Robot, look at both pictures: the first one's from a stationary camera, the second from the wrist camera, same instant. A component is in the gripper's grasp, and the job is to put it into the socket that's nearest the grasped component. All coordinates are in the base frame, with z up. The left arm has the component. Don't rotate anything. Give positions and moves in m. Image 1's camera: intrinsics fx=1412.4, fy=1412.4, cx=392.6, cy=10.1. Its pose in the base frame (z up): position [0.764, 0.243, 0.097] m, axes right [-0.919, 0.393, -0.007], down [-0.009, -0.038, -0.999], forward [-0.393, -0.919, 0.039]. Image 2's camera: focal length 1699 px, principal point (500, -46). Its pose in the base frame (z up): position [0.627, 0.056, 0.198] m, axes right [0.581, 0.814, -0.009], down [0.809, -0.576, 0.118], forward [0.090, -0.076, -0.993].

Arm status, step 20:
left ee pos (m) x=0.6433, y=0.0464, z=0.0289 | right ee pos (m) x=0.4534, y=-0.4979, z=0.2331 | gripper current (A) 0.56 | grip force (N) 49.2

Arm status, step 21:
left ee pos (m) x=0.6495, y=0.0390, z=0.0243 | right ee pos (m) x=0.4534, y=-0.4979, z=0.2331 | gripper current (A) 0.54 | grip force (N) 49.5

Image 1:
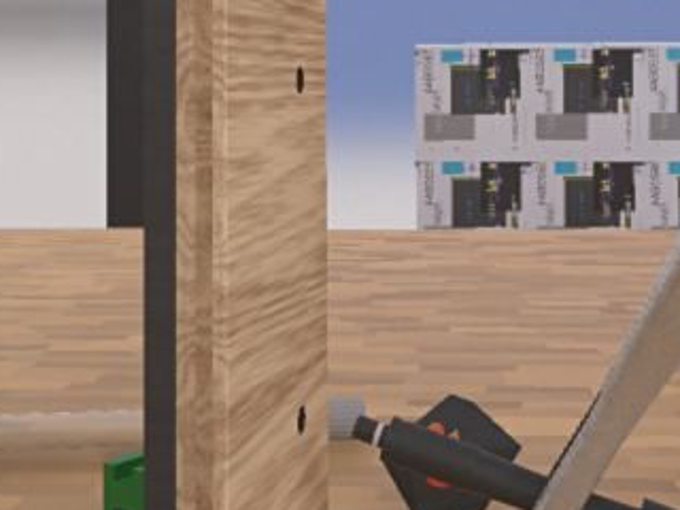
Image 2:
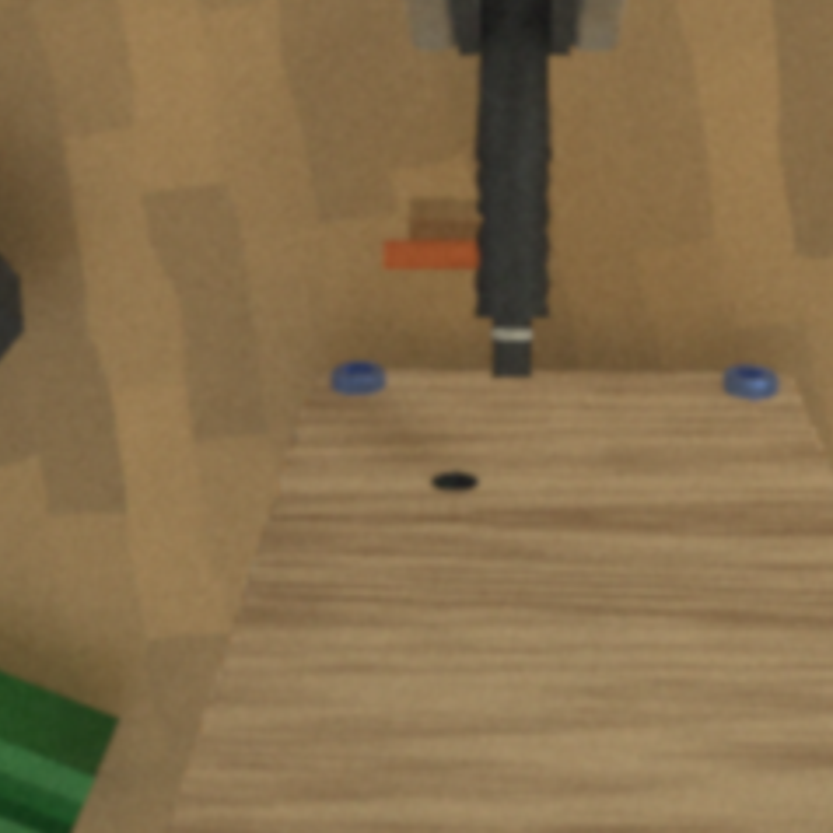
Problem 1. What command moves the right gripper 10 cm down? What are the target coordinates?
x=0.4534, y=-0.4979, z=0.1331
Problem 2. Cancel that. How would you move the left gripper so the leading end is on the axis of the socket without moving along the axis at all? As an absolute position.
x=0.6463, y=0.0345, z=0.0235
